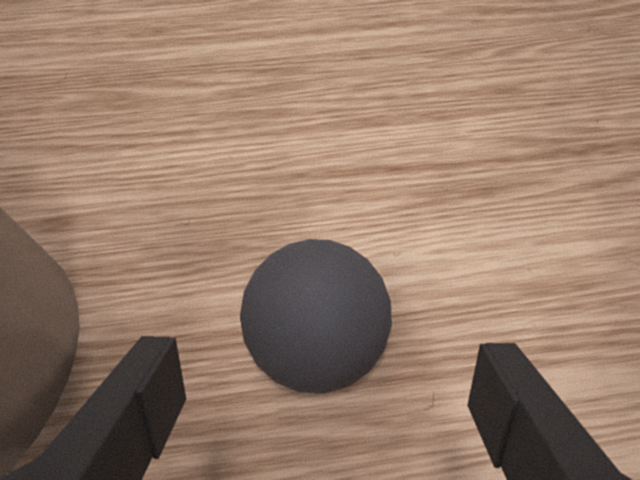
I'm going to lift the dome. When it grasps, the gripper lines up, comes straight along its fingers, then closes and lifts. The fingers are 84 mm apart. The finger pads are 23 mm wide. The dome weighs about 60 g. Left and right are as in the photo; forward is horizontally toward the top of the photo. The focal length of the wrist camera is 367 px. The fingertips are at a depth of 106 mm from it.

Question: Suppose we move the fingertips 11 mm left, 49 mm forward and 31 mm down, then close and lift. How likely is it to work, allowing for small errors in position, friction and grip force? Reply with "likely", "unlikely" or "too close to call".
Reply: unlikely

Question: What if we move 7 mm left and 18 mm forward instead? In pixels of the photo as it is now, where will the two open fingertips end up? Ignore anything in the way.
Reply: [169, 309] and [438, 313]

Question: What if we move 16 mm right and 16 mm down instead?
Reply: [248, 376] and [506, 381]
